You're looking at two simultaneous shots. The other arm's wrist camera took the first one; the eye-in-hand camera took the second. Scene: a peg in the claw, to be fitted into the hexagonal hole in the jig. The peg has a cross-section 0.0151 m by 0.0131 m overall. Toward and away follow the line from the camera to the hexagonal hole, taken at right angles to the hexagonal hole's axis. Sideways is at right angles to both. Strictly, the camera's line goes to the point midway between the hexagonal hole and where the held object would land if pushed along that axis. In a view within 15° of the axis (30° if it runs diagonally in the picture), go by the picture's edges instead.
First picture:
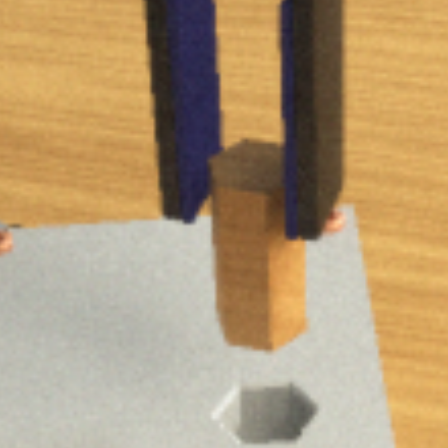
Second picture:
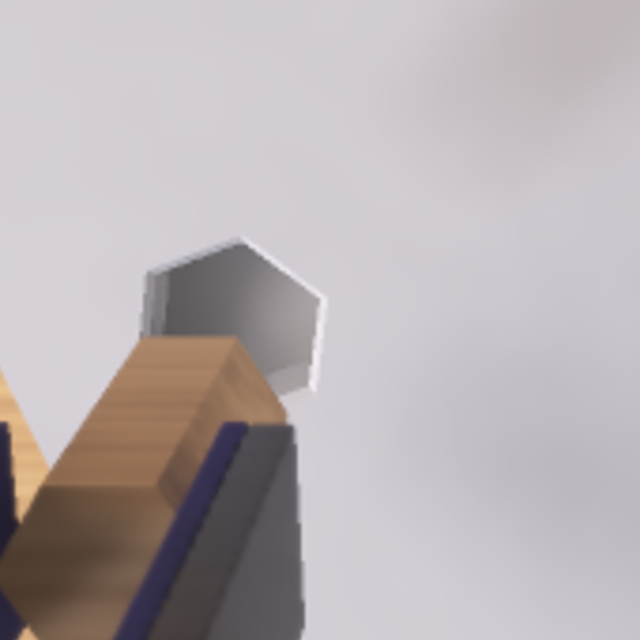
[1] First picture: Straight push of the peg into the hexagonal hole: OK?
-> Not yet. Turn the peg 21 degrees anticlockwise, as seen from its rear end. Then guide it straight in.
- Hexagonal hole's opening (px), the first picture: [266, 411]
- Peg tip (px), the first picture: [261, 323]
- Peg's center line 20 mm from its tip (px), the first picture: [257, 222]
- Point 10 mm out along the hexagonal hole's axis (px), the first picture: [263, 365]
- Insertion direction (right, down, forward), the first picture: [0.04, 0.75, 0.66]
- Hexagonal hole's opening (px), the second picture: [231, 333]
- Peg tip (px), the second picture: [194, 414]
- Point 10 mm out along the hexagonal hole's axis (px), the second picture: [212, 374]
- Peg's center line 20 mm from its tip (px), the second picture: [139, 514]
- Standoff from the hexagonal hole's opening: 19 mm
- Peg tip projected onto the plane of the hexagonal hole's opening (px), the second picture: [232, 334]
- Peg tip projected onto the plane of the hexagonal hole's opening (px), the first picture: [266, 411]
